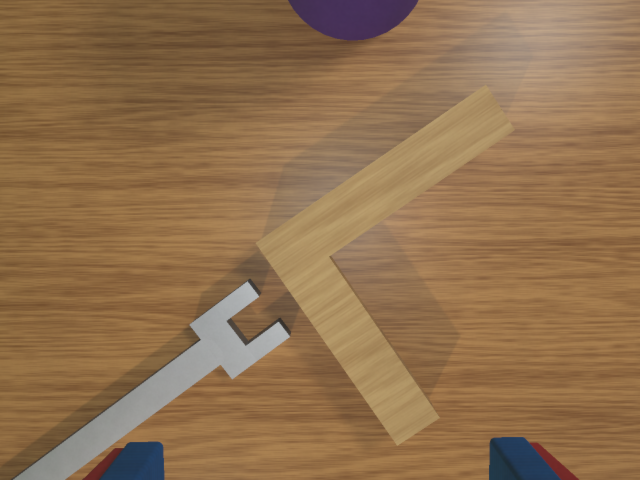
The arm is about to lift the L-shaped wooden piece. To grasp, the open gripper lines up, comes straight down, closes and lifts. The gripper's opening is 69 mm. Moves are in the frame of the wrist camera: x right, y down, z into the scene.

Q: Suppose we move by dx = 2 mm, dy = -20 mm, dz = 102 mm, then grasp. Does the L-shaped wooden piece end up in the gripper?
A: Yes.

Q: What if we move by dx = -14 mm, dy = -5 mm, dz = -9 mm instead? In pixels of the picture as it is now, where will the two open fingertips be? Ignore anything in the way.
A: (78, 471) and (431, 466)

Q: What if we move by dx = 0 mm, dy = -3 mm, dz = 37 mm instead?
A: (206, 402) and (443, 399)

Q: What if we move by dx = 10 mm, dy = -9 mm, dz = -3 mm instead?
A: (208, 436) and (542, 431)

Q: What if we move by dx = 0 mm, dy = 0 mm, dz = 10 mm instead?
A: (178, 453) and (474, 450)
